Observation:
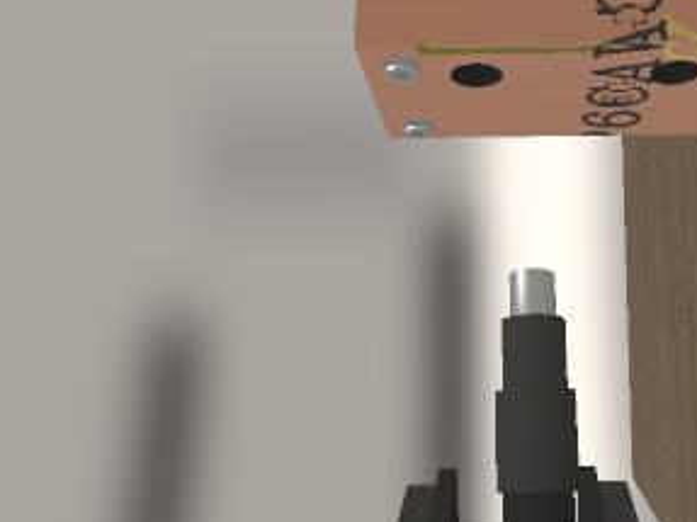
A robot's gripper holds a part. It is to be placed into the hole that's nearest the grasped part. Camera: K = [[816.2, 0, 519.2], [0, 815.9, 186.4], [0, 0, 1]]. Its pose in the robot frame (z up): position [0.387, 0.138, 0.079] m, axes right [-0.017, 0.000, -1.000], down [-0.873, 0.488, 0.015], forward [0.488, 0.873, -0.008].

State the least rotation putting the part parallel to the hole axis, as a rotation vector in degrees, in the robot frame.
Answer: [0, 0, -1]

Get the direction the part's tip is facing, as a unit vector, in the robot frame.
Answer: [0.99, -0.16, 0.01]
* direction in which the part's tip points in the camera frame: [-0.02, -0.94, 0.34]

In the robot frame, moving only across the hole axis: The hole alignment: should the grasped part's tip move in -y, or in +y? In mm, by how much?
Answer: 6.0 mm -y

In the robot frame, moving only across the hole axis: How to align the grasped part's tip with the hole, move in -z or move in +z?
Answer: +z
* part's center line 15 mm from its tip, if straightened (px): (534, 386)
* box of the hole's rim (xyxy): [451, 64, 501, 87]

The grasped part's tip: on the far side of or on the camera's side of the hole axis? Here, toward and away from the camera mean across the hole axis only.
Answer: far side

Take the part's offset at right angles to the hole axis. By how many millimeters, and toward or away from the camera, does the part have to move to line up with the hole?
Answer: 6.0 mm toward the camera.
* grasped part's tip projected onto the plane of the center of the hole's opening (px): (528, 93)
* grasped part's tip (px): (532, 273)
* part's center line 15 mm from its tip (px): (535, 385)
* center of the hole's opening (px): (476, 75)
